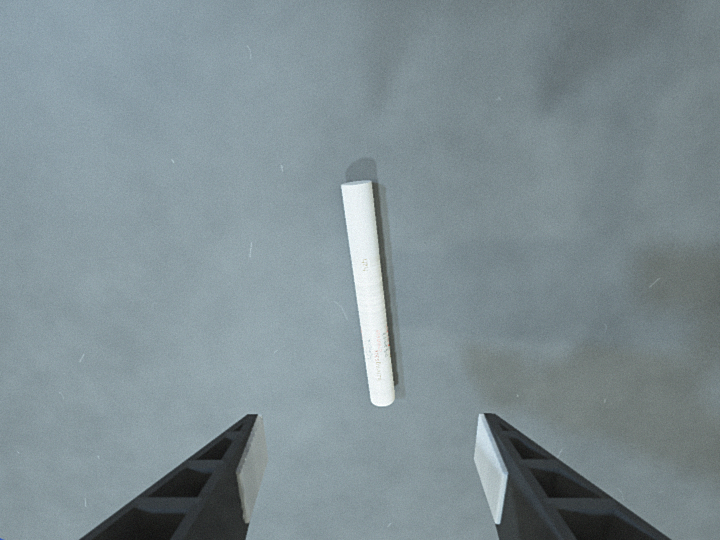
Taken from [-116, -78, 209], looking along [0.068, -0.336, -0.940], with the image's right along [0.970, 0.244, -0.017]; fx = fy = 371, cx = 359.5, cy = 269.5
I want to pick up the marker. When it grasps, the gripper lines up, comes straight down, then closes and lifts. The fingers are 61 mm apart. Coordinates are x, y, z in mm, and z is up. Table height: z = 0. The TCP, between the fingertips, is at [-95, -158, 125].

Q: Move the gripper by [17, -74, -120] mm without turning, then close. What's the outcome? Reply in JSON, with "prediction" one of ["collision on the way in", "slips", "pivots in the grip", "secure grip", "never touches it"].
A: {"prediction": "secure grip"}

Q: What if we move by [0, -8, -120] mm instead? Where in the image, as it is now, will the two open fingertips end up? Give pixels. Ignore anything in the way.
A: [313, 295] and [415, 294]

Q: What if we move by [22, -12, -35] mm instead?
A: [339, 404] and [494, 404]

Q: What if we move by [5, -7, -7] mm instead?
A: [282, 440] and [475, 439]

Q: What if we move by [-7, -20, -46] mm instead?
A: [269, 387] and [413, 386]

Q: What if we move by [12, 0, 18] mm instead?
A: [293, 500] and [540, 501]

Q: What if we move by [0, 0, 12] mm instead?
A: [253, 472] and [489, 472]

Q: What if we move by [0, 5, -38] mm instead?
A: [293, 350] and [452, 349]

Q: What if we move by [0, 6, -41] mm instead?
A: [295, 345] and [451, 343]
